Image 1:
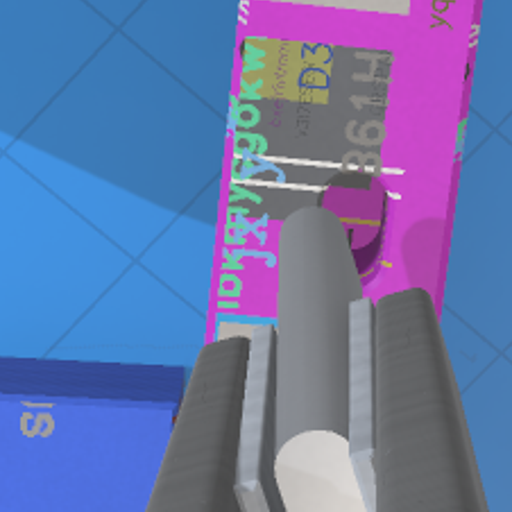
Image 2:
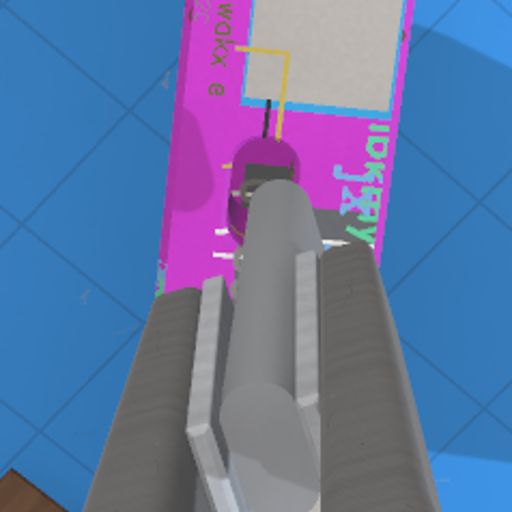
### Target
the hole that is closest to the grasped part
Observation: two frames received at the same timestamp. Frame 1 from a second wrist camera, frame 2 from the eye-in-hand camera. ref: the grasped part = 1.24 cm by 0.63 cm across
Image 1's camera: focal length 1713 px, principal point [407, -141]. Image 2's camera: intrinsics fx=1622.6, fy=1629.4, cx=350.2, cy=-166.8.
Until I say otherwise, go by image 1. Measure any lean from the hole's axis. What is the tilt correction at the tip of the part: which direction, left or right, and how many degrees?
Right, 2°
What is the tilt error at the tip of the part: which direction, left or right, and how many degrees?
Left, 2°
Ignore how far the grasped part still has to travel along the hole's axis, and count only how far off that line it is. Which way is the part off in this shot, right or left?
It's off to the left.
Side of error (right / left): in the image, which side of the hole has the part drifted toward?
Left
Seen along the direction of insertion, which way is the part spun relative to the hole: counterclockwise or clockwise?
It's spun counterclockwise.
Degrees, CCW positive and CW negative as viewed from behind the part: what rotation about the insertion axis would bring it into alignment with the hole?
-22°
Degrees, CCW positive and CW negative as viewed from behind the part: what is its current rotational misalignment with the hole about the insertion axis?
22°
